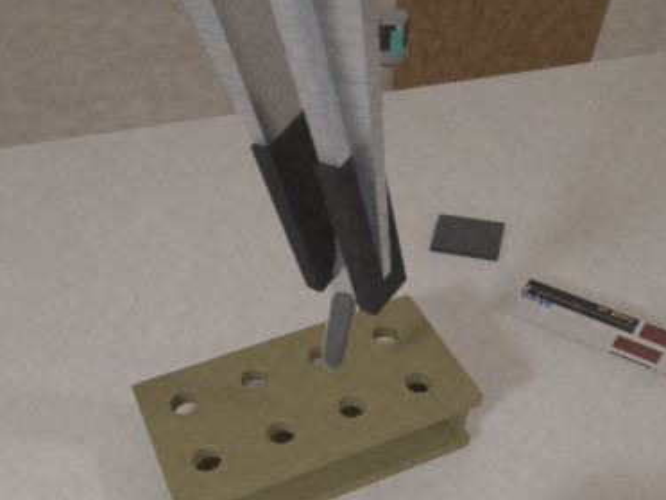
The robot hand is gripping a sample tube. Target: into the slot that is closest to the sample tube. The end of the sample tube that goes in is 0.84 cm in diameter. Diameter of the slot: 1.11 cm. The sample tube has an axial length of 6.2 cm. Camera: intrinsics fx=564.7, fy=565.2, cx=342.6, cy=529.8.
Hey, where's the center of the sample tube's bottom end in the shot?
(331, 371)
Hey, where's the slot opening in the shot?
(351, 405)
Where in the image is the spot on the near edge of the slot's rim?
(351, 416)
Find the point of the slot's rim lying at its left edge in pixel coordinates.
(337, 406)
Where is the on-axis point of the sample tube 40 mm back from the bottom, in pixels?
(345, 287)
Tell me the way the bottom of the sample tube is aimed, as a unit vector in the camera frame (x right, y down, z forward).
[-0.13, 0.35, 0.93]
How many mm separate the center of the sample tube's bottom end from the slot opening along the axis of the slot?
24 mm
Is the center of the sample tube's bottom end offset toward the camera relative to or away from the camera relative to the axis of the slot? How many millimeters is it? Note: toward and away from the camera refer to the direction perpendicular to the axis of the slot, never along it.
Toward, 4 mm
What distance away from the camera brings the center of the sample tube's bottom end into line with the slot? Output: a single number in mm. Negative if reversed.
+4
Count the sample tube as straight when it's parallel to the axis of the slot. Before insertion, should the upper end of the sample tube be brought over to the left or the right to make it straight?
left
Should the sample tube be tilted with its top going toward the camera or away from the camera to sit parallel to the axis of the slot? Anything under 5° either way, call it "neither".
Away
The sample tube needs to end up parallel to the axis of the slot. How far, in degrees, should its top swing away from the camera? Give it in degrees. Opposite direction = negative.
+7
